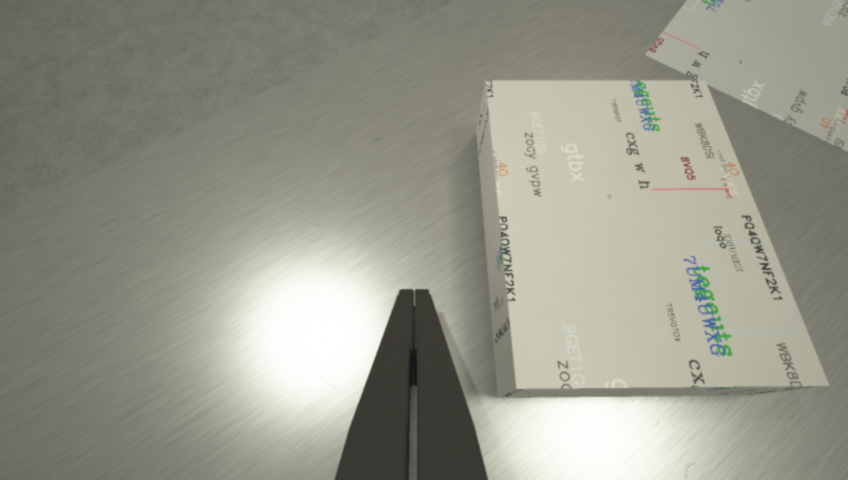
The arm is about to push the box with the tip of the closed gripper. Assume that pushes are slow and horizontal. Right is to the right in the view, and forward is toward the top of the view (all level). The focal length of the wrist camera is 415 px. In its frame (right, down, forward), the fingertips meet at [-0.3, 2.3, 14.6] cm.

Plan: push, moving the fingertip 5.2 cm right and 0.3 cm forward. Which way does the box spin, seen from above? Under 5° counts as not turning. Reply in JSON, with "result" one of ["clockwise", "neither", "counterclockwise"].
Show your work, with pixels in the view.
The push goes from [414, 306] to [561, 299].
In the view, it goes mostly right.
The center of mass is at [609, 227]. Projected to the push's height, it's at [605, 231].
The push's line passes below the center of mass.
Pushing right, below the center of mass, turns it counterclockwise.
Answer: {"result": "counterclockwise"}

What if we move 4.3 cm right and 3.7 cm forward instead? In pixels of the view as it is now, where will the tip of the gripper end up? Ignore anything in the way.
[525, 214]

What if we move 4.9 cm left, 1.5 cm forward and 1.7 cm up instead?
[264, 246]

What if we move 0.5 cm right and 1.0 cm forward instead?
[428, 280]
